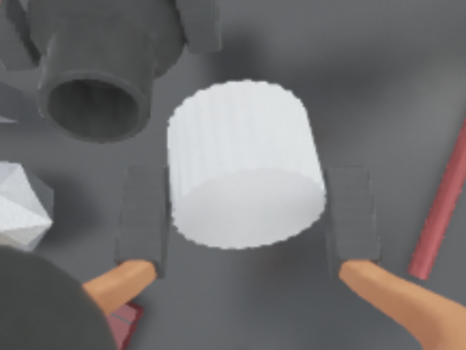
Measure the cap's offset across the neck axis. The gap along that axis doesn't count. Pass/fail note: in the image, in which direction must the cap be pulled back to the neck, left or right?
Left
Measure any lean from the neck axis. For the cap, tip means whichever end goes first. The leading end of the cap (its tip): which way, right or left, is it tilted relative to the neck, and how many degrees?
Left, 6°
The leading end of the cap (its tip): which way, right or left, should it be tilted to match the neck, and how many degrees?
Right, 6°
